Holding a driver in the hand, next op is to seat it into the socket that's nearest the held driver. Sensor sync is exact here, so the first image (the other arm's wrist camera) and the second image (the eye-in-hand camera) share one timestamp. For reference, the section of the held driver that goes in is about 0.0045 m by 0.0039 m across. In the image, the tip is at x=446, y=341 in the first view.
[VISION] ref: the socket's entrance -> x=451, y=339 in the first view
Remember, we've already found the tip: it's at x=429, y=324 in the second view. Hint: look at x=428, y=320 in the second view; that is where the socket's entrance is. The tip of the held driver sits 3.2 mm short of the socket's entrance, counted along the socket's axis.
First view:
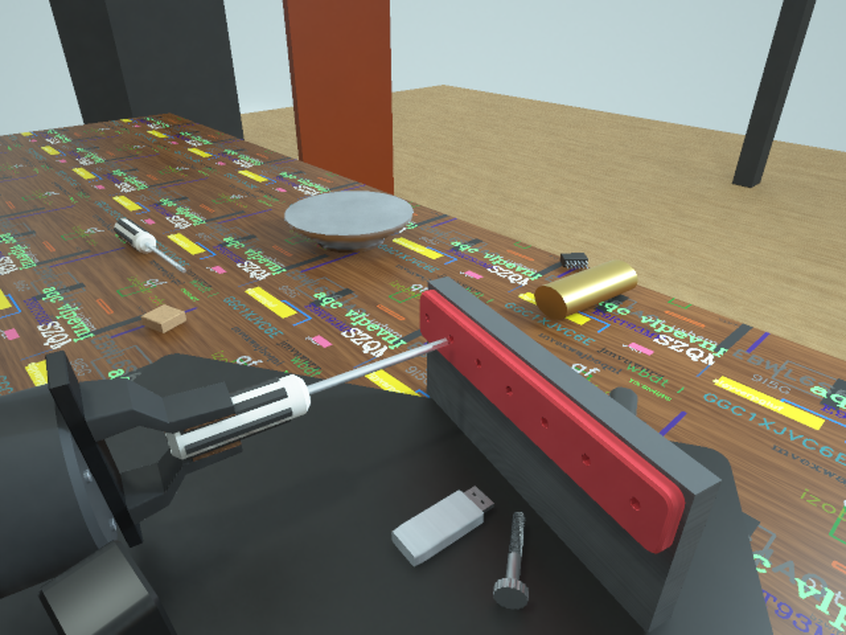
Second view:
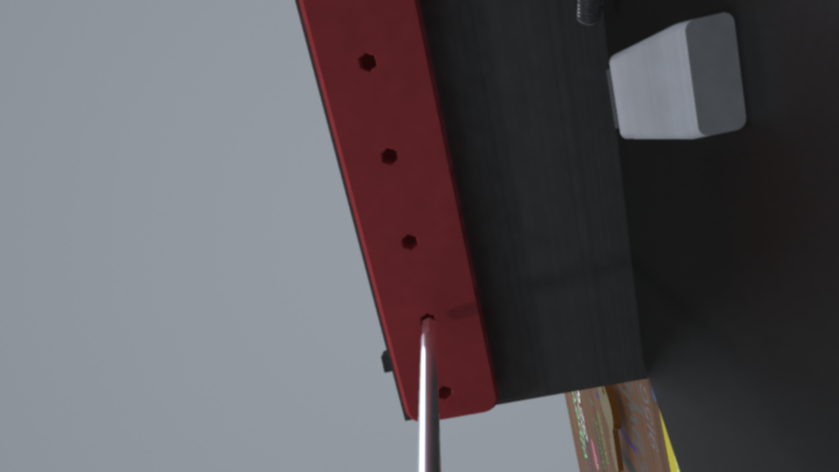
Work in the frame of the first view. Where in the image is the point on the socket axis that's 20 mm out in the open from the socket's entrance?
x=418, y=349
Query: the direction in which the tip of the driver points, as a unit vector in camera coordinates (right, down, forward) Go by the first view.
[0.85, -0.27, 0.45]
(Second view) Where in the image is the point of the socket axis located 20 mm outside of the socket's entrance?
x=427, y=354
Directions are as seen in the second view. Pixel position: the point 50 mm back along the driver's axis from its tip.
x=428, y=421
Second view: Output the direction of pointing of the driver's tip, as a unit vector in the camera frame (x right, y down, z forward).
[0.02, -0.25, 0.97]
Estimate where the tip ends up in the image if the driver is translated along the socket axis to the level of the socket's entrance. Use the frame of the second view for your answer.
x=429, y=319
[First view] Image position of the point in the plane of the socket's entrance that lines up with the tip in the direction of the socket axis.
x=451, y=340
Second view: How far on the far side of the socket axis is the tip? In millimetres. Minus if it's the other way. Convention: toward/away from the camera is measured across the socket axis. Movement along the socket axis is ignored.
-0.5
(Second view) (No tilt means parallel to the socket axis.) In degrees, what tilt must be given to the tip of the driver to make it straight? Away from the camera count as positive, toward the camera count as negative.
-3°
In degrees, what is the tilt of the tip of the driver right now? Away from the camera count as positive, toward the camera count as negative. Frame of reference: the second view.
+3°
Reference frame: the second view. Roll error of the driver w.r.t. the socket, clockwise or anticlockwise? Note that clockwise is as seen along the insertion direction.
Clockwise
